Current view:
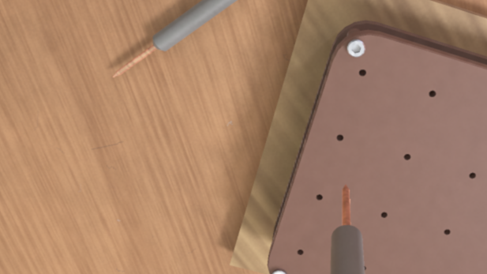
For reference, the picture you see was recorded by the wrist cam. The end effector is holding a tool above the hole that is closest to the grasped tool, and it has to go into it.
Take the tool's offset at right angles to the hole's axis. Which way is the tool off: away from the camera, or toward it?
toward

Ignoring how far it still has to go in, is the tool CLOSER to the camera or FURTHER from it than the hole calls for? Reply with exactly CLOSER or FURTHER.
CLOSER

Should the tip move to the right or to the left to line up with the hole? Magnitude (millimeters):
1.4 mm left

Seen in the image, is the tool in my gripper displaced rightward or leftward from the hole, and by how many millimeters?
Rightward, 1.4 mm

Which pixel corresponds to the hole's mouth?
(340, 137)

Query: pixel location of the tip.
(345, 184)

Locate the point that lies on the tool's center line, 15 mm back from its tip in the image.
(346, 220)

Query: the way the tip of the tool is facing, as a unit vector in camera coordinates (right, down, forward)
[-0.01, -0.31, 0.95]

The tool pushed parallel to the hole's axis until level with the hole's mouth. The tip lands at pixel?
(344, 135)

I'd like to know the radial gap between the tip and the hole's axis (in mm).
1.6
